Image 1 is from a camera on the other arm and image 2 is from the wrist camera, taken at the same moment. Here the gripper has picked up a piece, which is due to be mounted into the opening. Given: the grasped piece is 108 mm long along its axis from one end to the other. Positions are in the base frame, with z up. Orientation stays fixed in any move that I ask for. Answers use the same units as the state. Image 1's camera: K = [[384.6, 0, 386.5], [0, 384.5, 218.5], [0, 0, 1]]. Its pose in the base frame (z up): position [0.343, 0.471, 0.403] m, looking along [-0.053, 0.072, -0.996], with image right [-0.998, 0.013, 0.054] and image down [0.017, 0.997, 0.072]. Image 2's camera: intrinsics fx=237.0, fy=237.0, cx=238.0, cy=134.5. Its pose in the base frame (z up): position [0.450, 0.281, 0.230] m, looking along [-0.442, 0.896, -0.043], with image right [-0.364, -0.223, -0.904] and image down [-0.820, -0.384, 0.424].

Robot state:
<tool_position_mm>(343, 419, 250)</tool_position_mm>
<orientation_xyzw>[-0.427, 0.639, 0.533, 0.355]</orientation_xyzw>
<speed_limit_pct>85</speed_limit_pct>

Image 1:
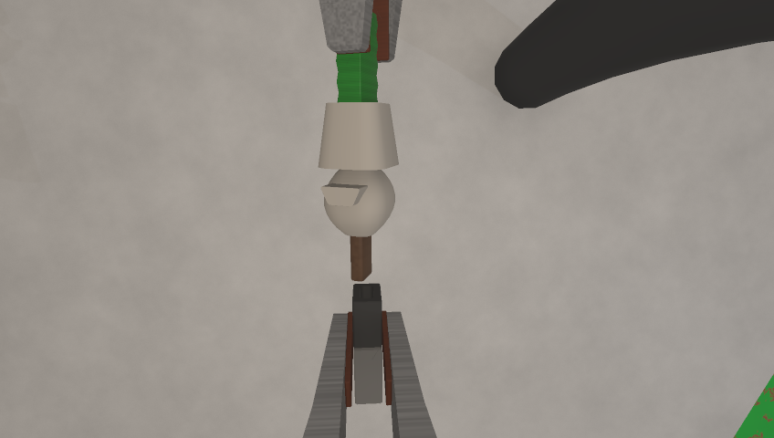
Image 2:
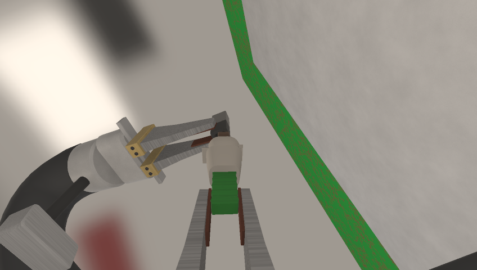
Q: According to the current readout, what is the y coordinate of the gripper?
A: 419 mm

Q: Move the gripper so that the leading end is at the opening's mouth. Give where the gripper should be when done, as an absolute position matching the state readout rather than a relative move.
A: (341, 425, 254)

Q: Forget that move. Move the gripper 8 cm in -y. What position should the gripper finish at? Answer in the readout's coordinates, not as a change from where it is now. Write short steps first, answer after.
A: Now at (343, 419, 250)
Move by (0, -80, 0)
x: 343 + 0 = 343
y: 419 - 80 = 339
z: 250 + 0 = 250
=> (343, 339, 250)

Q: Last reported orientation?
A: [-0.427, 0.639, 0.533, 0.355]
